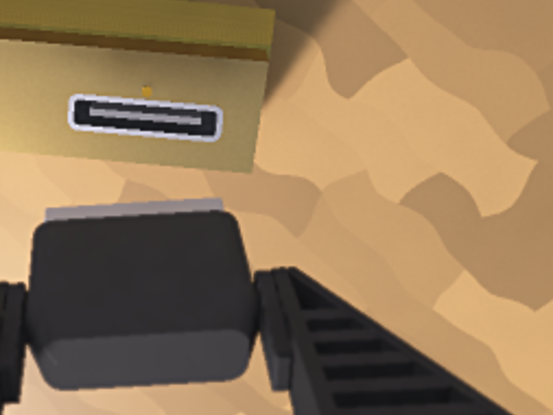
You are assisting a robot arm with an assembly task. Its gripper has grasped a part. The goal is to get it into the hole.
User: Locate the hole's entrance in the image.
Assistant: (145, 118)
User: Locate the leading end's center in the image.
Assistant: (133, 213)
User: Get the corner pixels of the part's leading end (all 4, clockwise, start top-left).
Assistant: (44, 206), (222, 196), (221, 220), (47, 231)
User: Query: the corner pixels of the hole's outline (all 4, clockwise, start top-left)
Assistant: (74, 98), (218, 111), (215, 137), (73, 124)
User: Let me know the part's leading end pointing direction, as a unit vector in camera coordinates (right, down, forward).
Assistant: [-0.03, -0.61, 0.80]
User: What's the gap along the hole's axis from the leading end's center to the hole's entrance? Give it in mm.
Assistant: 40 mm
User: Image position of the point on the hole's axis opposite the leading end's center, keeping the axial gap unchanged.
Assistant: (129, 210)
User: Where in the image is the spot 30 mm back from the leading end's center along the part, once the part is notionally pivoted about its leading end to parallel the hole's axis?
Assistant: (116, 322)
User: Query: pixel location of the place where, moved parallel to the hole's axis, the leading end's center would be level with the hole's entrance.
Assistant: (148, 121)
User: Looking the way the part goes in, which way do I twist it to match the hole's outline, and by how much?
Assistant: Clockwise, 6°
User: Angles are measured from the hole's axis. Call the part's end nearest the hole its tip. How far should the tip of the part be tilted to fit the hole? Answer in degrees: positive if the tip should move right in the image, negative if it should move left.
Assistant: +7°
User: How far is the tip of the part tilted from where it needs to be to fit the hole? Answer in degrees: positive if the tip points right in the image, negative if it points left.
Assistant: -7°
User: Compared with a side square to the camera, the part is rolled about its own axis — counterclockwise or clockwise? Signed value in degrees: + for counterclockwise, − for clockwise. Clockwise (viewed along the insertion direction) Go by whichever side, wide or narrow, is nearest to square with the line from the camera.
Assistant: -1
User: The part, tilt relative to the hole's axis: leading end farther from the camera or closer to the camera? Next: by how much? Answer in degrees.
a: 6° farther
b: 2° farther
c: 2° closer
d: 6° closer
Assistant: d
